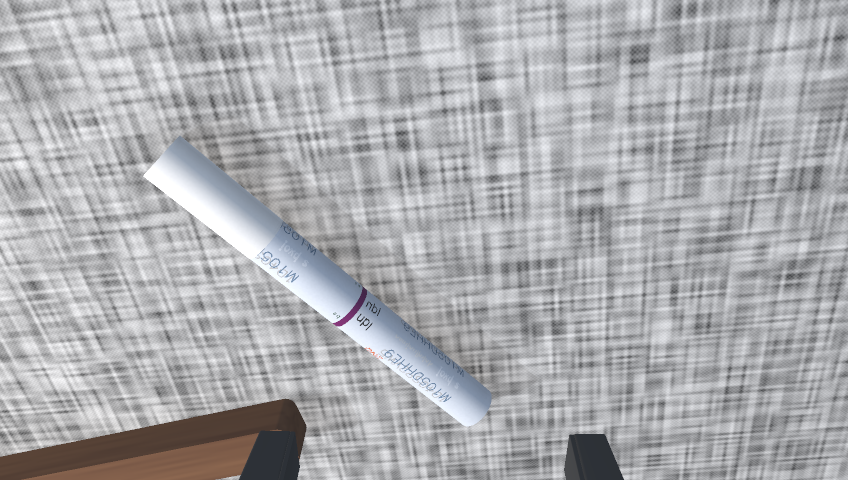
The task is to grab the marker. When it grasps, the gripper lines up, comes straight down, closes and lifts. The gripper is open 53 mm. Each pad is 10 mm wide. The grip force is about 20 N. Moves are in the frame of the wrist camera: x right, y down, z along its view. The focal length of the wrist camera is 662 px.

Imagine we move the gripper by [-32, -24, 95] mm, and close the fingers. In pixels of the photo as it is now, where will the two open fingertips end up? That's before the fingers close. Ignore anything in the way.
[257, 290] and [412, 291]

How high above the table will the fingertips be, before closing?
5 mm

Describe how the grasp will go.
It's held firmly, and lifts cleanly.
